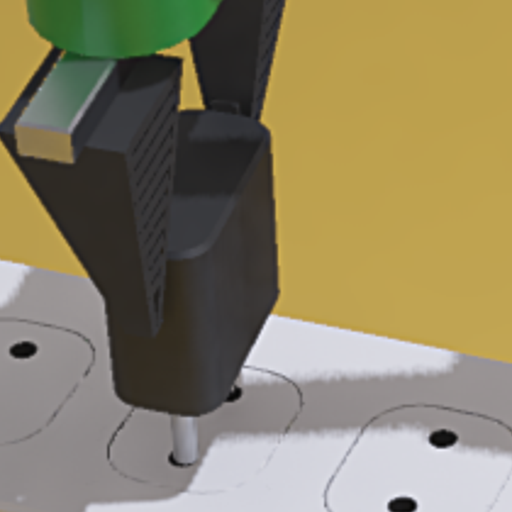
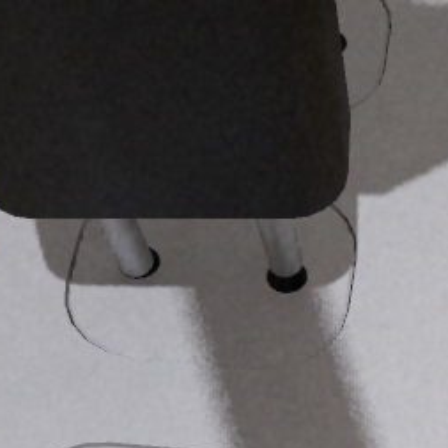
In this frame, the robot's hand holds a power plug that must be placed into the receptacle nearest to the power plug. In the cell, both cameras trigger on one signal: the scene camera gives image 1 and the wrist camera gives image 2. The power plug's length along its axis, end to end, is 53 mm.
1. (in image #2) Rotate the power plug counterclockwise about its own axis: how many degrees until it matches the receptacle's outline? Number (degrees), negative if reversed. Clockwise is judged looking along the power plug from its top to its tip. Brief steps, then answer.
Across its tip, its midline runs from (121, 265) to (302, 265)
Matched to the receptacle, that would run from (122, 258) to (301, 271)
So it's rolled about 5° counterclockwise
So: -5

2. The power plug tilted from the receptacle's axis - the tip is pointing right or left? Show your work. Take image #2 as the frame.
Tip at (211, 265)
30 mm back along its center line: (137, 55)
If it were straight, that would be at (150, 44)
The difference has a component of 15.8 px left
At about 10.27 px/mm, that's 15.8 / 10.27 = 1.5 mm
Its top leans asin(1.5 / 30) = 3° that way, so its tip points right
So: right

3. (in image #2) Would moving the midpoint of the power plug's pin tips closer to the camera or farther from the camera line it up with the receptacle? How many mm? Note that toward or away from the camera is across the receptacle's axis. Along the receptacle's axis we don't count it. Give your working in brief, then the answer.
Image #2: tip at (211, 265), receptacle at (213, 269)
Image #1: tip at (204, 422), receptacle at (205, 425)
Let g be the gap along the axis, d the offset away from image #2's camera, and s the offset to the right in image #2
s ≈ 0.0 mm
In image #2 it looks 0.5 mm out along the axis: 0.68 g + 0.73 d = 0.5
In image #1 it looks -0.1 mm across the axis (right is positive): -0.99 d + 0.12 s = -0.1
Solving: g = 0.6 mm, d = 0.1 mm
So: closer, 0.1 mm

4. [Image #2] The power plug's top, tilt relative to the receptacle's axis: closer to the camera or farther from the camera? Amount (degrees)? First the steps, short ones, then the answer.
Tip at (211, 265)
30 mm back along its center line: (137, 55)
If it were straight, that would be at (150, 44)
The difference has a component of 7.8 px closer to the camera
At about 7.52 px/mm, that's 7.8 / 7.52 = 1.0 mm
Its top leans asin(1.0 / 30) = 2° that way, so its tip points farther from the camera
So: closer, 2°
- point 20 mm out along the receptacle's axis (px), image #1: (194, 333)
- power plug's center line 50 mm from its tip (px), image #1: (186, 192)
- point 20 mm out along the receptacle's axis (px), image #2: (176, 136)
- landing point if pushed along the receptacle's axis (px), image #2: (212, 268)
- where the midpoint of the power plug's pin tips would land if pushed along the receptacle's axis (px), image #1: (205, 425)
